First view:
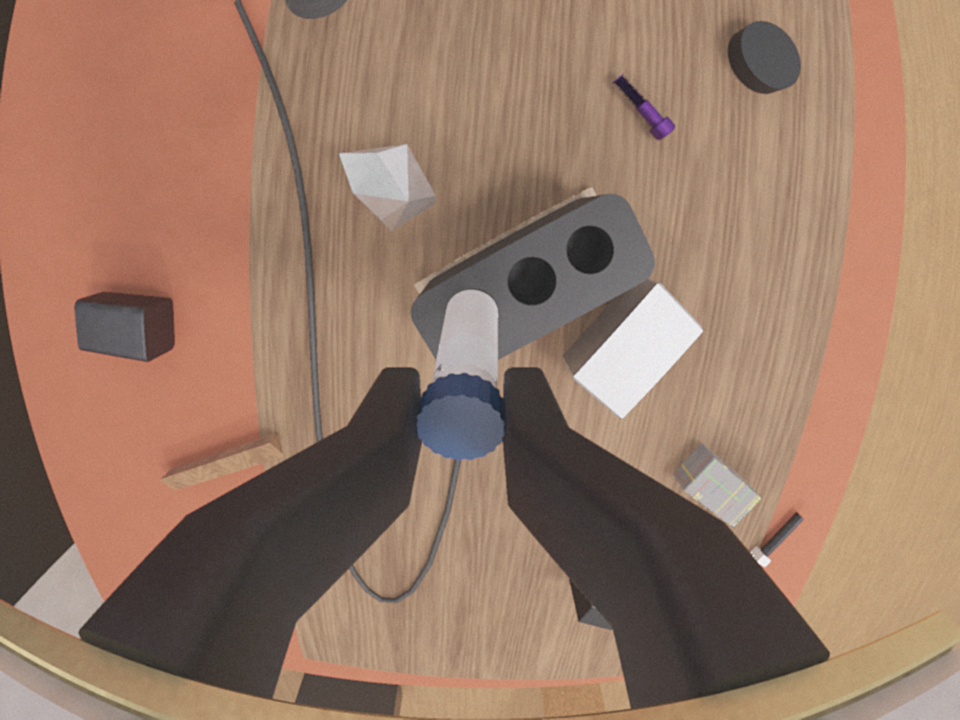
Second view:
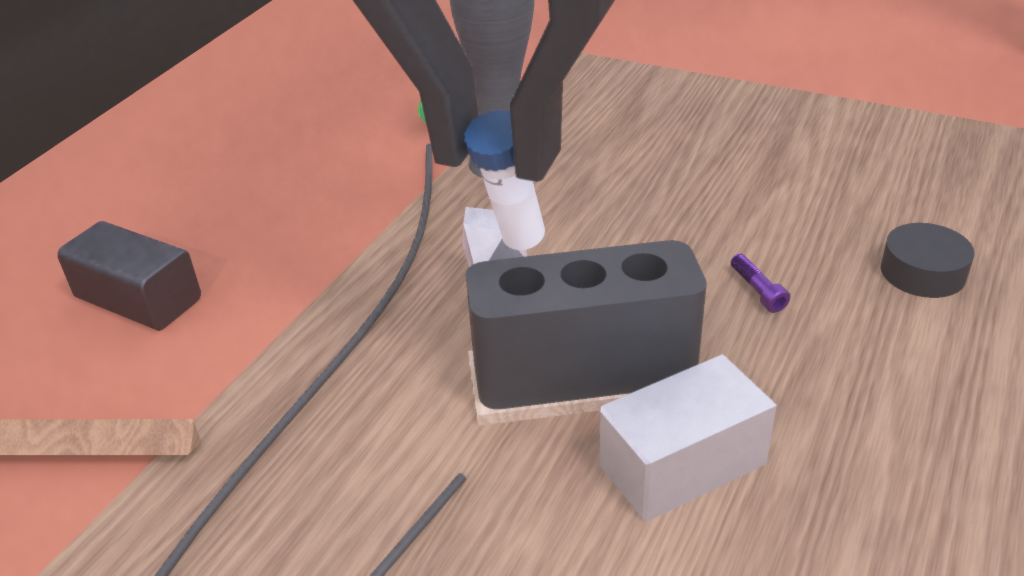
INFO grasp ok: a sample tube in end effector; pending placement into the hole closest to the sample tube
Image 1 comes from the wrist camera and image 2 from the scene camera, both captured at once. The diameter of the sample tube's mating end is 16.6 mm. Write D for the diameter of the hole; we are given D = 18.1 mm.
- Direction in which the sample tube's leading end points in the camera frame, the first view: [0.04, -0.57, 0.82]
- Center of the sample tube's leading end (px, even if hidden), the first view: [472, 311]
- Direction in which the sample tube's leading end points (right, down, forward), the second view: [0.19, 0.57, 0.80]
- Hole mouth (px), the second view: [521, 281]
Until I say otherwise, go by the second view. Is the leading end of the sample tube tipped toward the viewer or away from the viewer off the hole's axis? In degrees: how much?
Away, 15 degrees
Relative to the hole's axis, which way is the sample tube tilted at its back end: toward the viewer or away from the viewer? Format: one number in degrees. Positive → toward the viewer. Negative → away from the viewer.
+15
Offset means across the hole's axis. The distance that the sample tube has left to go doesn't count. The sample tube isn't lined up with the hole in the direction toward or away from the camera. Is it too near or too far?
Too far
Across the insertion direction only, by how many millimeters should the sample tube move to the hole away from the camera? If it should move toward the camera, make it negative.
-4.4 mm
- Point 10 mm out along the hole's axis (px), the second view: [520, 260]
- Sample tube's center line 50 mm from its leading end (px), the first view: [461, 413]
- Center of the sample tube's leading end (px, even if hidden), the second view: [523, 234]
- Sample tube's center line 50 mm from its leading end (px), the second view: [497, 143]
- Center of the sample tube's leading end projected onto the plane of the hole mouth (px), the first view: [473, 300]
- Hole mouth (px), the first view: [473, 313]
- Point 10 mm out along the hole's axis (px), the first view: [473, 319]
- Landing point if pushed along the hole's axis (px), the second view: [525, 274]
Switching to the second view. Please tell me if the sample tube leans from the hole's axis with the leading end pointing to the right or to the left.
Right
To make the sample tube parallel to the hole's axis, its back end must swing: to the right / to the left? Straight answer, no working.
Right
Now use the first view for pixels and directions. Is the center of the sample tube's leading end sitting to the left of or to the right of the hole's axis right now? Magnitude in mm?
Left, 0.2 mm
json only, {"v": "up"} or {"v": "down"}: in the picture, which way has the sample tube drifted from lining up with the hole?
{"v": "up"}
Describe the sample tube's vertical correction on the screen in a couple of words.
Move it down
